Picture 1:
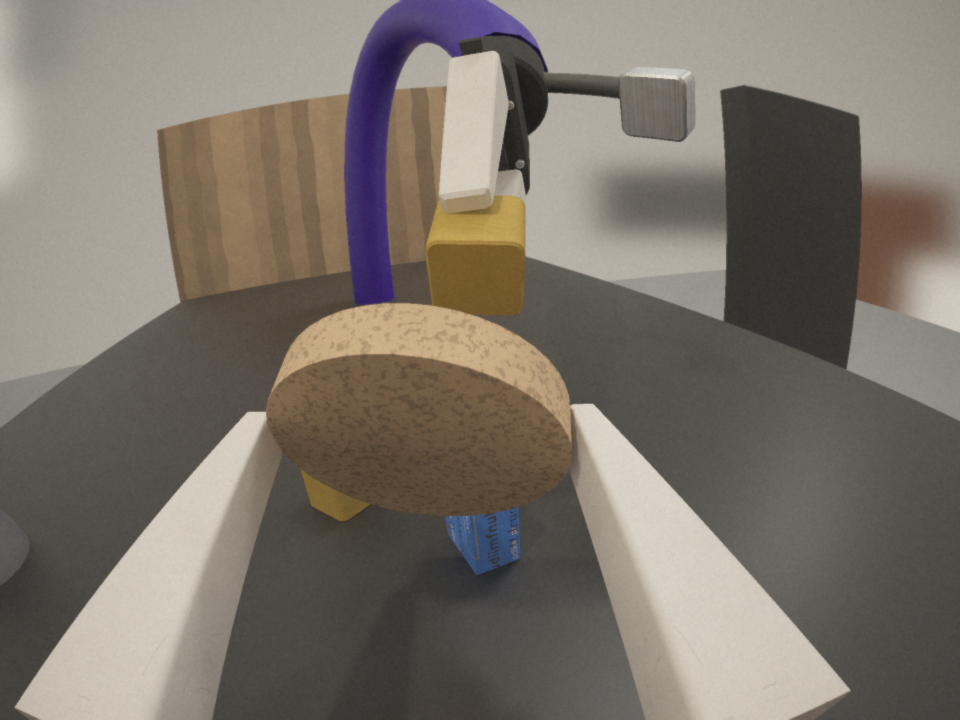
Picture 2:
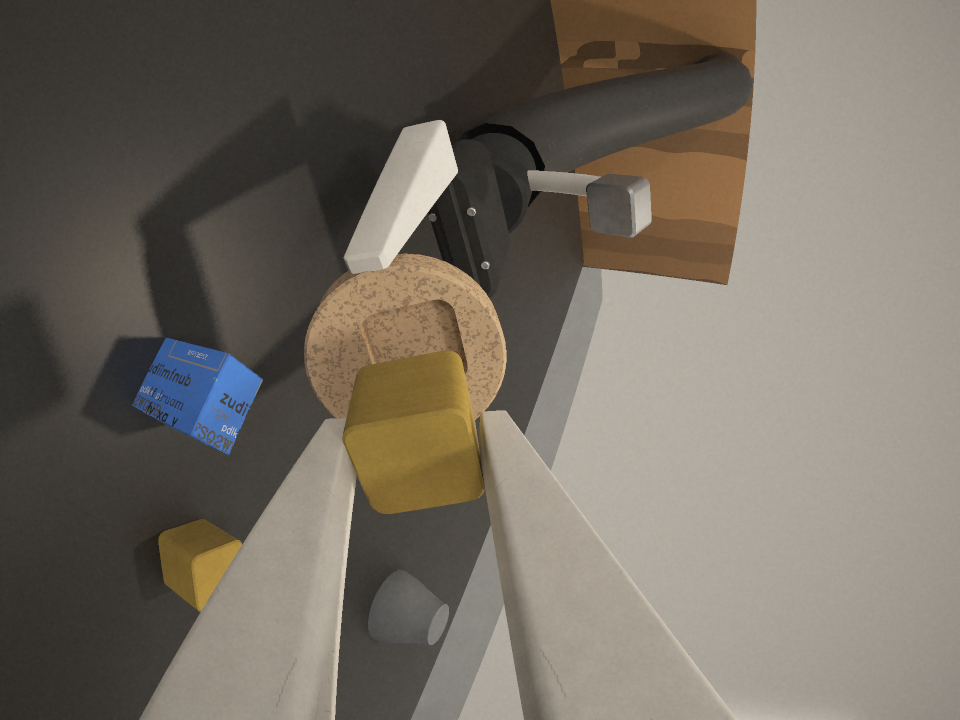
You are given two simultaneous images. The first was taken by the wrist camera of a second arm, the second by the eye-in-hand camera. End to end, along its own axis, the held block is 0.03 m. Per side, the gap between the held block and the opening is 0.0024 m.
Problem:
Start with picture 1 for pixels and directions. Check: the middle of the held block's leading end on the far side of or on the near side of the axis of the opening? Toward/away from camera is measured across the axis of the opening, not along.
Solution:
Near side

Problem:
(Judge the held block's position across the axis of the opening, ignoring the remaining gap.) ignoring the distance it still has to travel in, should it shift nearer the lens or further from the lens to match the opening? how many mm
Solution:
further from the lens, 3.2 mm

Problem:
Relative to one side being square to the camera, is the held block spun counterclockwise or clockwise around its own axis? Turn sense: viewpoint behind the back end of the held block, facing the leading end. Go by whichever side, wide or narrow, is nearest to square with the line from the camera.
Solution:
Clockwise

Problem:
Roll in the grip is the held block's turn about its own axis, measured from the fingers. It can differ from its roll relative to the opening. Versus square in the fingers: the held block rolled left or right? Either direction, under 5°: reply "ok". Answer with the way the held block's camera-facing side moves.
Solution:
Right

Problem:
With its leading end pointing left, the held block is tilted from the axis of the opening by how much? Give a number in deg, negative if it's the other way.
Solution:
0.0

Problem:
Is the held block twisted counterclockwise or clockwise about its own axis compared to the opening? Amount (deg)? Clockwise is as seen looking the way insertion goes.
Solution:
1.6° clockwise
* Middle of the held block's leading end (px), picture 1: (475, 281)
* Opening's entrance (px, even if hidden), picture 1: (443, 395)
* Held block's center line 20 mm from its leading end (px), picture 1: (480, 245)
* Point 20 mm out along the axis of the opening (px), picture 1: (451, 340)
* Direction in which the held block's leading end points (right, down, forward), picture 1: [-0.07, 0.75, -0.65]
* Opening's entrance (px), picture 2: (415, 349)
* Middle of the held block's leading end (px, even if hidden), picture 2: (417, 401)
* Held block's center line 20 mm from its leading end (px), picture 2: (416, 443)
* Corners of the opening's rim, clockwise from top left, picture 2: (356, 318), (451, 295), (470, 377), (384, 396)
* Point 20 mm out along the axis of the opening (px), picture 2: (414, 376)
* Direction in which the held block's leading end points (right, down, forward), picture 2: [-0.09, -0.49, 0.87]
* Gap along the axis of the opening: 44.2 mm
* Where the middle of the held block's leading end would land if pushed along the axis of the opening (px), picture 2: (418, 335)
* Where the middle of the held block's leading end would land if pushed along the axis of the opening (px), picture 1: (462, 390)
